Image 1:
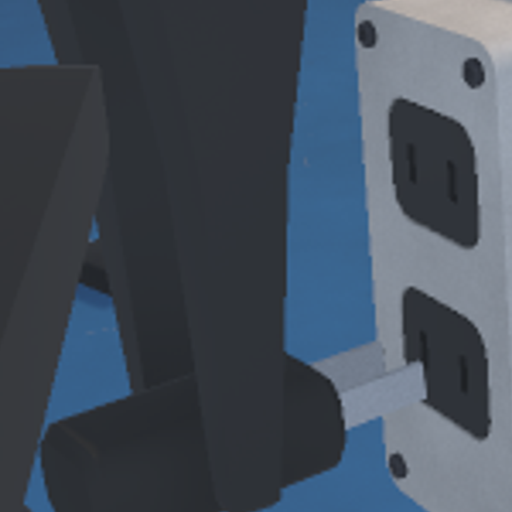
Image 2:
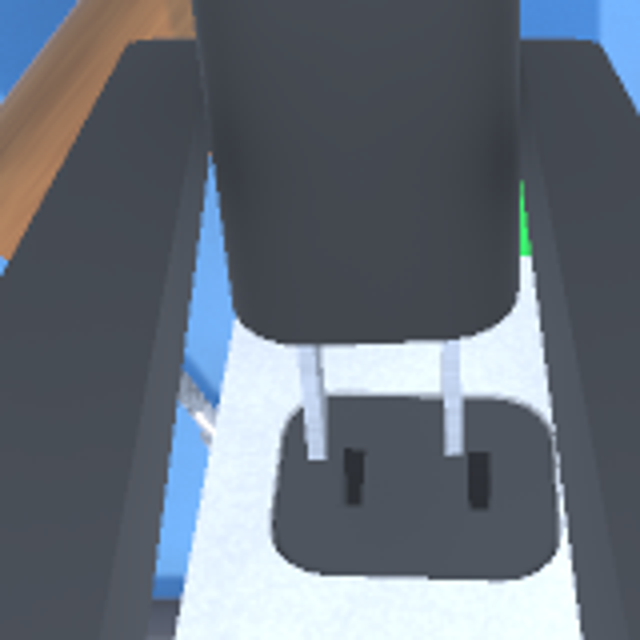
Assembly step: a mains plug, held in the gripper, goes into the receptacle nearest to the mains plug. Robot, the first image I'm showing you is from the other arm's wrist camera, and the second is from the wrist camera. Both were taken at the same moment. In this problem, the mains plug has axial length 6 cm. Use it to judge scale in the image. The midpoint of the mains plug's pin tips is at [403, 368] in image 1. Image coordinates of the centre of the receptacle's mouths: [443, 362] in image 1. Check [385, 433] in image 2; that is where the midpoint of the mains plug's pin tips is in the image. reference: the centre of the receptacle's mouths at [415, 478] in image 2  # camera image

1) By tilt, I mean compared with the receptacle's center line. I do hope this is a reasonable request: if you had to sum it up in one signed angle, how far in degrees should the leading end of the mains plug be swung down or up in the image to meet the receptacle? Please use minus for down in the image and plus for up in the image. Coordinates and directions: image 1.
-2°
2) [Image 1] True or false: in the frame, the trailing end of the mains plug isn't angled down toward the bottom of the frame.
False
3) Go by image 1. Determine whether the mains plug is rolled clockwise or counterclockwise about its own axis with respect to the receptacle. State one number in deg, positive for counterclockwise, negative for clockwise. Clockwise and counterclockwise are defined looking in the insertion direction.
3
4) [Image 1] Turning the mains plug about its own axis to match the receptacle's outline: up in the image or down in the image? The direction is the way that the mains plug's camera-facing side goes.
down
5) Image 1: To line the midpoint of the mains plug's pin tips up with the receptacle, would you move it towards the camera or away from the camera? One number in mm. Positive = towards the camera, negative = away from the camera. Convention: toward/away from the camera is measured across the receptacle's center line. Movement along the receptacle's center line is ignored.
-3.8
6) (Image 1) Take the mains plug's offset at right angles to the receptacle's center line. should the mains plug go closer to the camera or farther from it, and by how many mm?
farther from the camera, 3.8 mm
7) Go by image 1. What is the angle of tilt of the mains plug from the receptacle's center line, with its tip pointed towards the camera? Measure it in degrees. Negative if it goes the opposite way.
-1
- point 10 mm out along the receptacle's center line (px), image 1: [394, 378]
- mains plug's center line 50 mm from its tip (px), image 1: [130, 470]
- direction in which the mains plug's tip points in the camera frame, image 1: [0.82, -0.21, 0.53]
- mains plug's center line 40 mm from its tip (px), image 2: [362, 79]
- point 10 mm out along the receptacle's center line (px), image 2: [415, 408]
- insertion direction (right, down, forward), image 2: [0.03, 0.85, 0.53]
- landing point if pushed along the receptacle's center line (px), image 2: [387, 502]
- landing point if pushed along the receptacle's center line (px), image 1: [451, 352]
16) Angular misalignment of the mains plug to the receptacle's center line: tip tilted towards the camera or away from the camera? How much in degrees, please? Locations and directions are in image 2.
towards, 1°
